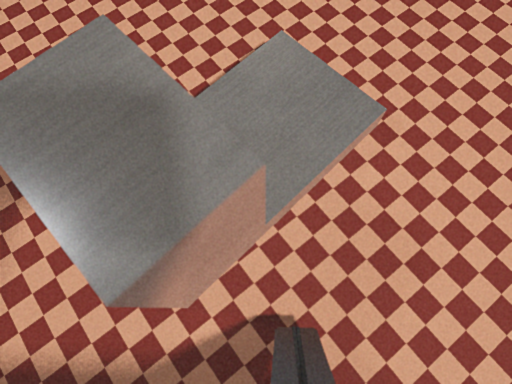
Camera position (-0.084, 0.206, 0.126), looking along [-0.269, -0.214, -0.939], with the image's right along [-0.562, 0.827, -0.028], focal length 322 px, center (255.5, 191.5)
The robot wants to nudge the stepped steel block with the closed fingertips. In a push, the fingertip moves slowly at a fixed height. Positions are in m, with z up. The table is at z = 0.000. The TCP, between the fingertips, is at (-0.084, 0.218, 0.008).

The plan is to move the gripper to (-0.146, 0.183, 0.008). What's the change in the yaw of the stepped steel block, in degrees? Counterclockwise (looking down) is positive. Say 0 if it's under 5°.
20

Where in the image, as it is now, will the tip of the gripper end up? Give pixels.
(302, 142)

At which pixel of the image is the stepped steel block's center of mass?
(191, 167)

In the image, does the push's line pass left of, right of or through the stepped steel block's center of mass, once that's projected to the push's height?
Right of it
